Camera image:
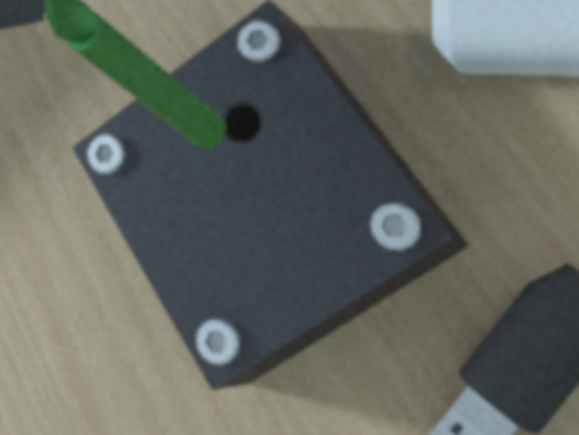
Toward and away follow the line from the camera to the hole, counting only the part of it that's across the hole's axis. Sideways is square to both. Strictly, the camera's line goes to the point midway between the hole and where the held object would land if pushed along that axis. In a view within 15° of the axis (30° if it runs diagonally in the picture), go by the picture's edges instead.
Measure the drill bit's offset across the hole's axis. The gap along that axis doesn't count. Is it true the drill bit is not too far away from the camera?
Yes
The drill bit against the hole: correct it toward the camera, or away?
away
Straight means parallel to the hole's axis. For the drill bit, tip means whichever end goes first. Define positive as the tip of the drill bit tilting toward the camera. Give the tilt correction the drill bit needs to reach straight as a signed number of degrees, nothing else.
-15.0
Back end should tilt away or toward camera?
toward
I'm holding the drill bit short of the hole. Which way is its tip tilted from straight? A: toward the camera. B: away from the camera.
A
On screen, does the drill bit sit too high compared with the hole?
No
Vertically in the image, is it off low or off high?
Low
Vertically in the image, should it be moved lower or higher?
Higher
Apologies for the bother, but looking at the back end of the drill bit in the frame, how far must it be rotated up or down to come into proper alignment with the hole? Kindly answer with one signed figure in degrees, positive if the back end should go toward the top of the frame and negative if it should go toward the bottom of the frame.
-9.1°
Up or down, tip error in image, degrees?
Down 9.1°
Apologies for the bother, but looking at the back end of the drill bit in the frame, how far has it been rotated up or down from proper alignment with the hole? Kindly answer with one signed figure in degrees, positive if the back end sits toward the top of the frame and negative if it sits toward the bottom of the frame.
+9.1°
